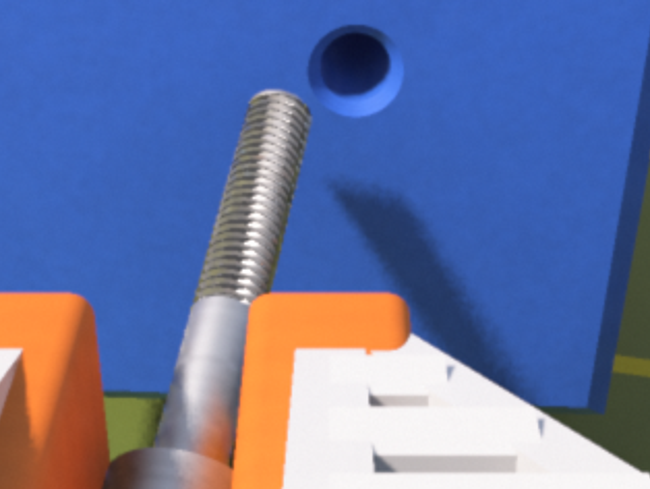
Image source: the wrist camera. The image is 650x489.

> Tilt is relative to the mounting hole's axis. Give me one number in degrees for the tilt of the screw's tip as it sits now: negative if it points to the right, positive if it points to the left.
-9°

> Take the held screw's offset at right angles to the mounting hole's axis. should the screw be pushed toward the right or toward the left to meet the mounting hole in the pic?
toward the right

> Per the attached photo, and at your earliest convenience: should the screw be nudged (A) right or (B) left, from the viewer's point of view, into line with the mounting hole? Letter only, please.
A

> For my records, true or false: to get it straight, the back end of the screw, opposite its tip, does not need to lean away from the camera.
True

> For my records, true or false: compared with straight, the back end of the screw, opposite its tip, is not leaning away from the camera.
False

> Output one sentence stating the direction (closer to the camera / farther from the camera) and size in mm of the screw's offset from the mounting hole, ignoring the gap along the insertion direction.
The screw is 1 mm farther from the camera.

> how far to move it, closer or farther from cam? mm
closer, 1 mm
